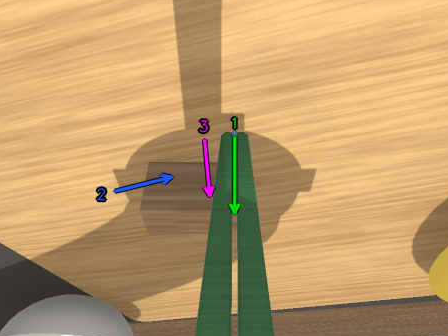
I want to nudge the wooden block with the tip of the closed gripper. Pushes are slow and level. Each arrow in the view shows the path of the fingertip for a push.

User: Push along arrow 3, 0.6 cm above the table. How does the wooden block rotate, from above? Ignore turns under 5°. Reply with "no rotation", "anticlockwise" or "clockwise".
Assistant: clockwise
